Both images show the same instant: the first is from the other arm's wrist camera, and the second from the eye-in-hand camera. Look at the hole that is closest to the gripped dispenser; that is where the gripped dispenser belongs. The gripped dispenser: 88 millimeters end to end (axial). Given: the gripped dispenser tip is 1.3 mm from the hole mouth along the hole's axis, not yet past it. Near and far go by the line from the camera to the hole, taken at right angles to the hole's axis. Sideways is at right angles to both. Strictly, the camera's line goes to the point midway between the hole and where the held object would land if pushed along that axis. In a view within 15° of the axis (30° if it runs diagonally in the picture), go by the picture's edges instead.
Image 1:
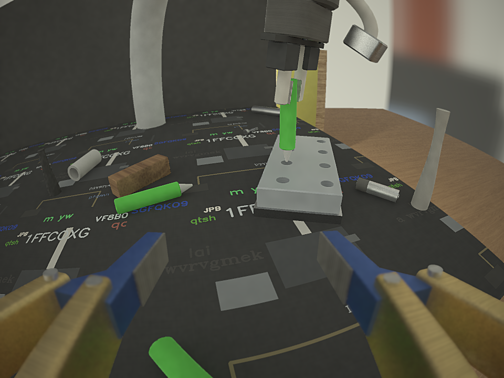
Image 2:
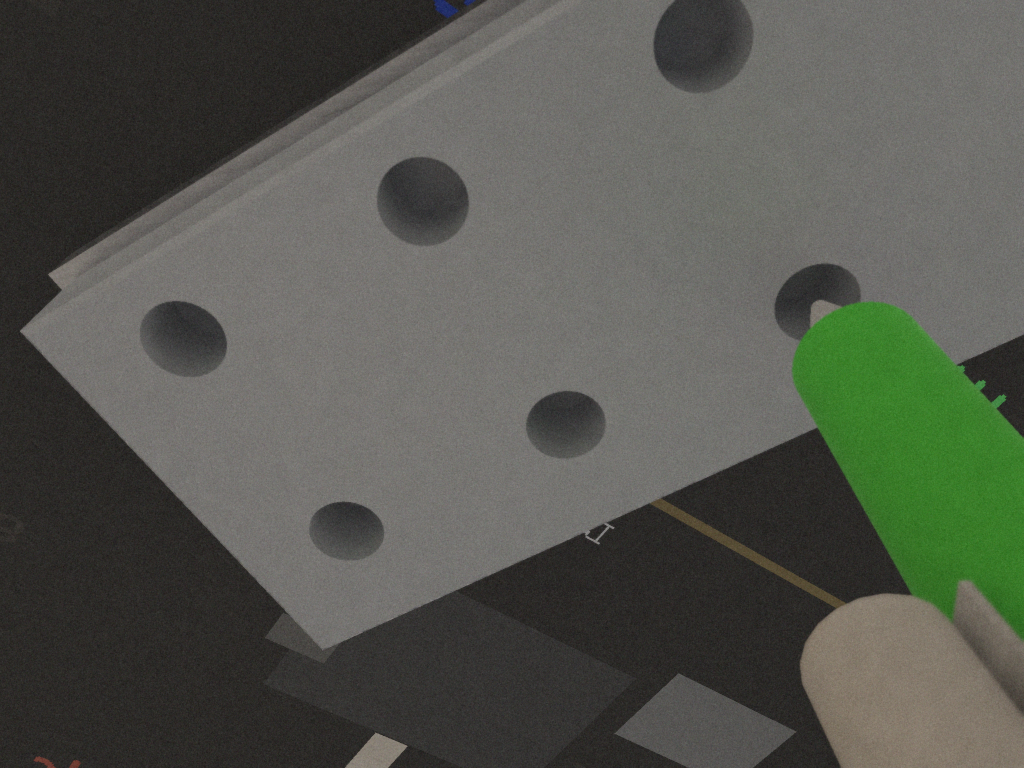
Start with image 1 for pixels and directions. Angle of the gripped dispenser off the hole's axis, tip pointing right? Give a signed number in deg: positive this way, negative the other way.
0
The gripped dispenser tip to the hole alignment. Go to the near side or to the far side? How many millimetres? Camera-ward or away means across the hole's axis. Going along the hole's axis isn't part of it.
near side, 0.2 mm
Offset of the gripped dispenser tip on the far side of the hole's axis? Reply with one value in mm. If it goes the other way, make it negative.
+0.2
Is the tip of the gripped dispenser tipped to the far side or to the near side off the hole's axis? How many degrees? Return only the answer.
near side, 1°
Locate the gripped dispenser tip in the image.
x=286, y=161
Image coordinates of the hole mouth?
x=286, y=162
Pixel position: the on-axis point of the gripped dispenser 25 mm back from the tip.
x=287, y=139
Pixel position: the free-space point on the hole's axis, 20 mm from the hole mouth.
x=287, y=145
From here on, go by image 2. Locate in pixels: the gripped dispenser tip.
x=818, y=307
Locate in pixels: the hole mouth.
x=817, y=303
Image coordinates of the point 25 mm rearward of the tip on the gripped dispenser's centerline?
x=882, y=395
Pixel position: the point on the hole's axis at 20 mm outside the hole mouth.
x=867, y=369
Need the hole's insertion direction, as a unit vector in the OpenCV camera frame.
[-0.02, -0.49, 0.87]
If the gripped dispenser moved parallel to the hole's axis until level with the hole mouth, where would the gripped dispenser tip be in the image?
x=816, y=303
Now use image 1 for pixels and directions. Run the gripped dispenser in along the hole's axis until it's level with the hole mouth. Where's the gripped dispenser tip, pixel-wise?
x=286, y=162
